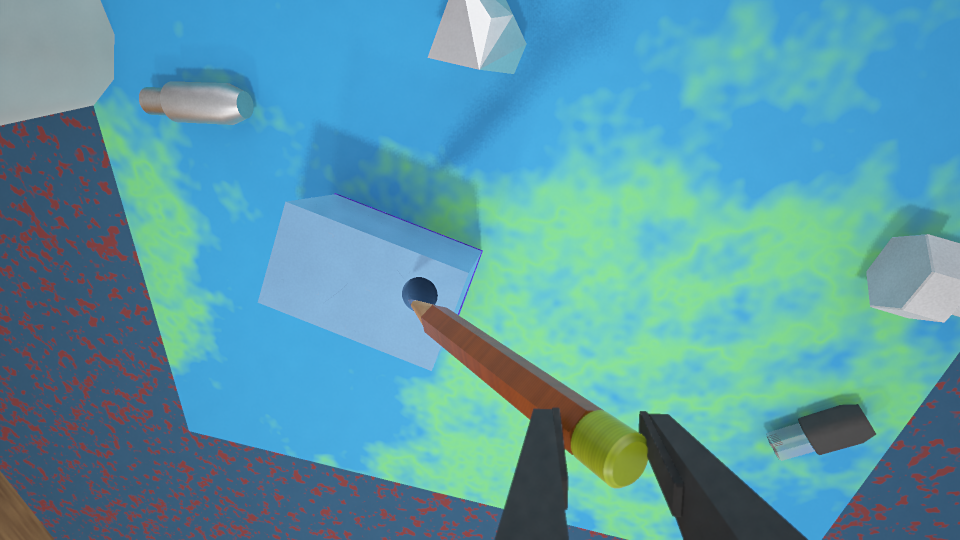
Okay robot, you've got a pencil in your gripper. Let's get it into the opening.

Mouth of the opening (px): [419, 294]
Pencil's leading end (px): [409, 300]
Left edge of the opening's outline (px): [401, 294]
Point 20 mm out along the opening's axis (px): [405, 310]
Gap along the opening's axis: 9.8 mm
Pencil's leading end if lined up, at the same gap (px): [413, 302]
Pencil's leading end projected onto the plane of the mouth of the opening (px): [416, 292]
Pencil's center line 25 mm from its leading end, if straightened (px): [388, 323]

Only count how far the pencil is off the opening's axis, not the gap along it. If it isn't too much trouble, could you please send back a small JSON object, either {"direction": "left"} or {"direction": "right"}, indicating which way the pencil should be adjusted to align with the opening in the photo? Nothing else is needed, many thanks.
{"direction": "right"}

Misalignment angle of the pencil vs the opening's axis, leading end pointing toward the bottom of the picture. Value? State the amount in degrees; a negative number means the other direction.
-1

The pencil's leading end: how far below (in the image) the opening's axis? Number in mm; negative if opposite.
-0.7

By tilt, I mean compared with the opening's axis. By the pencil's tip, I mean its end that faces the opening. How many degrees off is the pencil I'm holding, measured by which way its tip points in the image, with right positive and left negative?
-34°
